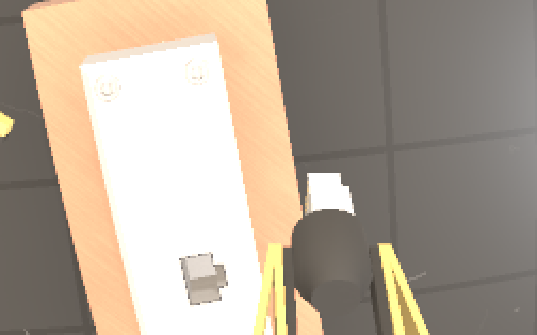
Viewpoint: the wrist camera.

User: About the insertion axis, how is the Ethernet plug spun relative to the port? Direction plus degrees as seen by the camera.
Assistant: CW 11°
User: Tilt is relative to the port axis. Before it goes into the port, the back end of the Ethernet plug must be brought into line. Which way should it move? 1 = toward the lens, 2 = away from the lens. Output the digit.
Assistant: 1
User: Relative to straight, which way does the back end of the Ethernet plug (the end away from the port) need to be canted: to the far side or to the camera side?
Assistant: Camera side
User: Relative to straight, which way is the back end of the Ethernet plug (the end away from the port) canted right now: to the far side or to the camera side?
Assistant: Far side
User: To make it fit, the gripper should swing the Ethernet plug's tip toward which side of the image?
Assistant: Left
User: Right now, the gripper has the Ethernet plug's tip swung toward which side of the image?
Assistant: Right
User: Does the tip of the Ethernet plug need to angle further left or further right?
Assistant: Further left
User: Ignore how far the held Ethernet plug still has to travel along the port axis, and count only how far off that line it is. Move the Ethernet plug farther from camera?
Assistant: Yes
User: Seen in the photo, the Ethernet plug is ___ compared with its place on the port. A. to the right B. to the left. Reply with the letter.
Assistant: A
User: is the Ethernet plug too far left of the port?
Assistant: no
